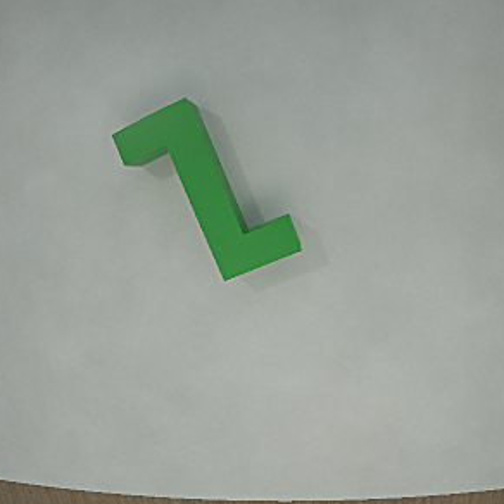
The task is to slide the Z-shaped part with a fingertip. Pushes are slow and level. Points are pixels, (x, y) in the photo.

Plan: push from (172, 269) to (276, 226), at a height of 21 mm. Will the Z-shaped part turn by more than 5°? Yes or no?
Yes
